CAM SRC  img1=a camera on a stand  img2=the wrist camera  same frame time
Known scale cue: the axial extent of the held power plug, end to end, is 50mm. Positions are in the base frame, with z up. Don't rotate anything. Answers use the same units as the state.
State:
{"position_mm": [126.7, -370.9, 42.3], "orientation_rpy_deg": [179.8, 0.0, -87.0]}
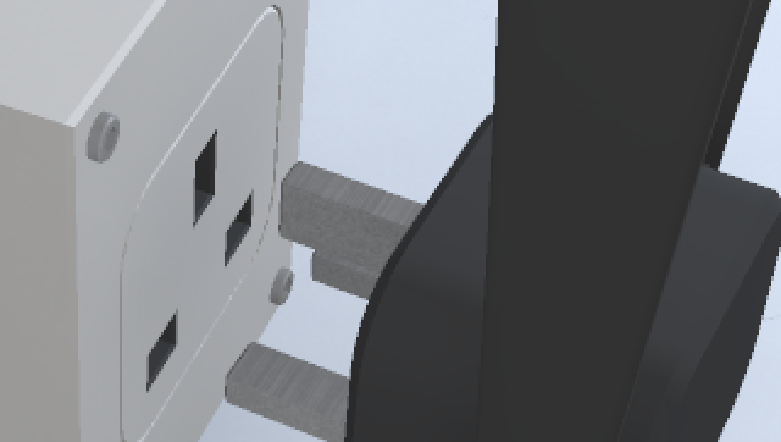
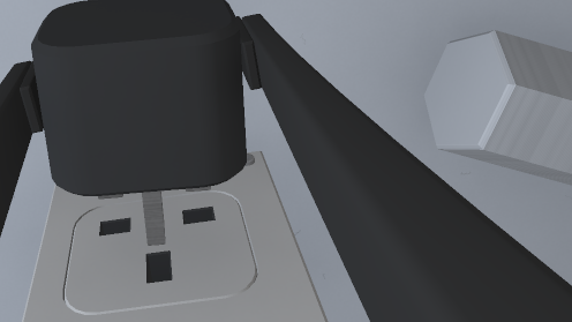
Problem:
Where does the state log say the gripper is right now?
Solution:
[126.7, -370.9, 42.3]
